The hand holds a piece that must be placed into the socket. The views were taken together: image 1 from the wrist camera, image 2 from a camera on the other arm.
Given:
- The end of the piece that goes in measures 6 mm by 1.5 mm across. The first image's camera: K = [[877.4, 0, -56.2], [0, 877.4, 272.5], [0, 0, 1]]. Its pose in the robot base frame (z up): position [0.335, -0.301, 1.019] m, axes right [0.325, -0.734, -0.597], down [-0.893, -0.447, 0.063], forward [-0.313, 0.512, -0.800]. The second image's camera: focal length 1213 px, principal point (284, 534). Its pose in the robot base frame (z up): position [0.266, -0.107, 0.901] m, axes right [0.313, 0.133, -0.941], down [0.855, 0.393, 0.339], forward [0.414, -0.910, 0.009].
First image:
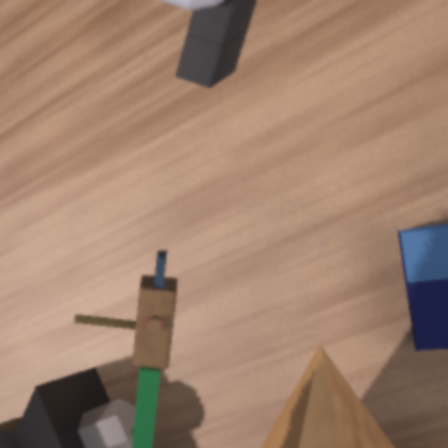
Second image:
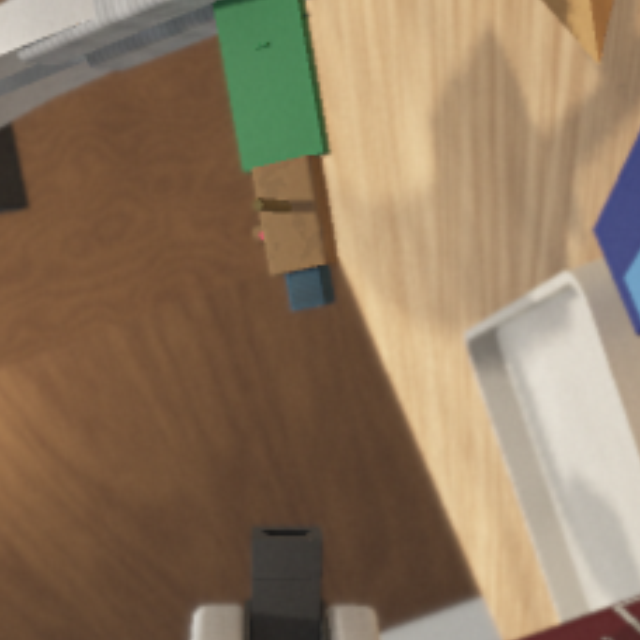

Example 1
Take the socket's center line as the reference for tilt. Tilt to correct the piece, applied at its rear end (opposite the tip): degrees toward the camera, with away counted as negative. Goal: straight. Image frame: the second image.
13°

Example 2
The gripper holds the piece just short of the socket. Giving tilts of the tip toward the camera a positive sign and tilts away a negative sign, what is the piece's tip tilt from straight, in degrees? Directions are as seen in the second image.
+13°

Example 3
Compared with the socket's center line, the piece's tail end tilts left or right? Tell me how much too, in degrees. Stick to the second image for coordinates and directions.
Left, 11°

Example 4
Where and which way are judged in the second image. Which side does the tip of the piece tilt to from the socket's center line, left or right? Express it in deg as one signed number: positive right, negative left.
11

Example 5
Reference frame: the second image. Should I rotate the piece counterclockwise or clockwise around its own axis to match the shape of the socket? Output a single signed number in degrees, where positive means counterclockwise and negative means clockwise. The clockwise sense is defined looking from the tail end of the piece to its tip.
20
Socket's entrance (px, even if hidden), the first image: (205, 73)
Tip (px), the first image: (162, 254)
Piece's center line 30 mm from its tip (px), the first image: (143, 428)
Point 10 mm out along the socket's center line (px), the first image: (185, 141)
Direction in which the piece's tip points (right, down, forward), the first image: [0.03, -0.95, -0.30]
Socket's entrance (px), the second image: (286, 532)
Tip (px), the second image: (312, 307)
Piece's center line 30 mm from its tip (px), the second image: (268, 56)
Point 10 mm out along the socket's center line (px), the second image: (287, 461)
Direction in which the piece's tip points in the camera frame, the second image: [0.18, 0.97, 0.17]
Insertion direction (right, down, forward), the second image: [-0.01, 0.92, 0.39]
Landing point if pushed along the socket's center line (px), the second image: (306, 531)
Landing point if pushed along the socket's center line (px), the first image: (216, 70)

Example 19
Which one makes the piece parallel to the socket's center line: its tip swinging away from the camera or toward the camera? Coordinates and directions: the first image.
Toward
